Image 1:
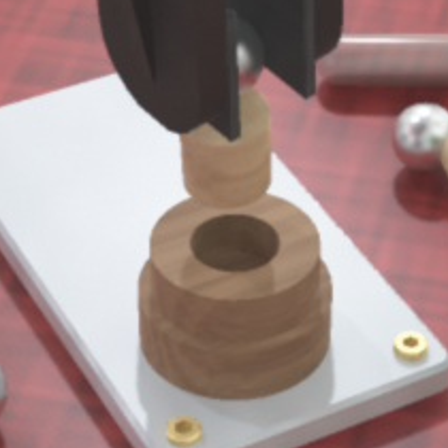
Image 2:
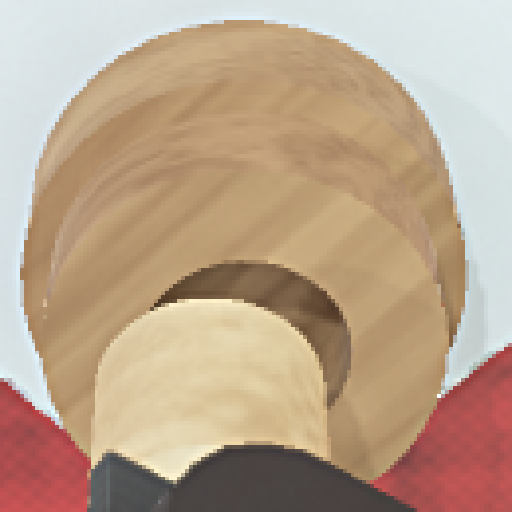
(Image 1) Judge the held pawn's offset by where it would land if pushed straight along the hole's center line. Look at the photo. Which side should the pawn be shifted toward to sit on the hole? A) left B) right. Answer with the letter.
B

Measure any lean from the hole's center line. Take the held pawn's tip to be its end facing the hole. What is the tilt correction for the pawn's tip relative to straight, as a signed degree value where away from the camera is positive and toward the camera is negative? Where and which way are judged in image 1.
-6.1°

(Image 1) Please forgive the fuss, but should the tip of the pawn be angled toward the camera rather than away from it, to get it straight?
Yes

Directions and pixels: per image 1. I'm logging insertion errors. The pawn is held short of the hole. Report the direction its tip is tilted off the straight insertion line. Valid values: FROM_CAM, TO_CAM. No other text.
FROM_CAM

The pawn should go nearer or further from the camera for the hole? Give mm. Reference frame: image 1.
Nearer, 3.8 mm.
